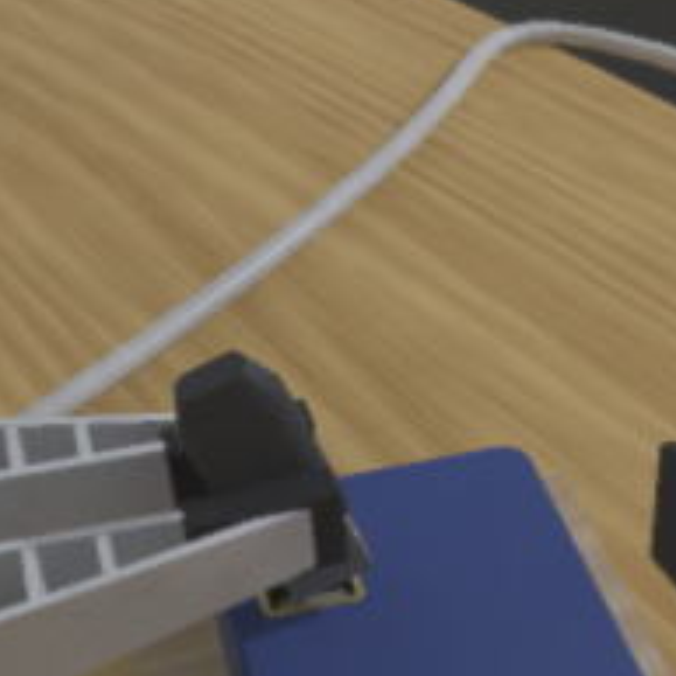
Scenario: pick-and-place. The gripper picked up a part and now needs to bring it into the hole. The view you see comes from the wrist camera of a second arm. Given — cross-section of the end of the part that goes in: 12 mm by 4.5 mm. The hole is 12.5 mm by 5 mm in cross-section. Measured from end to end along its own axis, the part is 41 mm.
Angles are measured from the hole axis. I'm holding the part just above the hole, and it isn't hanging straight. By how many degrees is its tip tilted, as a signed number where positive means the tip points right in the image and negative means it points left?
19°
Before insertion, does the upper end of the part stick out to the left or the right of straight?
left
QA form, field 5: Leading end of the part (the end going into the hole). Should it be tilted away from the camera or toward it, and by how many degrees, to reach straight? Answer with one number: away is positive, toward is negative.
-5°
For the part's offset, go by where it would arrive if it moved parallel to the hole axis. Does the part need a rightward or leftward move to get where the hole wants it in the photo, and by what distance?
Leftward, 3.1 mm
